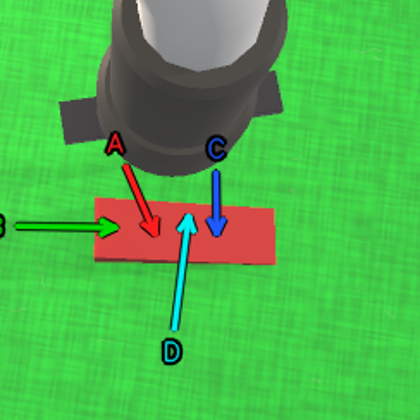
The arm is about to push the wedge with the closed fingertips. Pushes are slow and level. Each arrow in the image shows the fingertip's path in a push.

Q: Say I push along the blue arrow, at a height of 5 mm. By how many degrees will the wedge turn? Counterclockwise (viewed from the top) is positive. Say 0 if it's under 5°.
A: -20
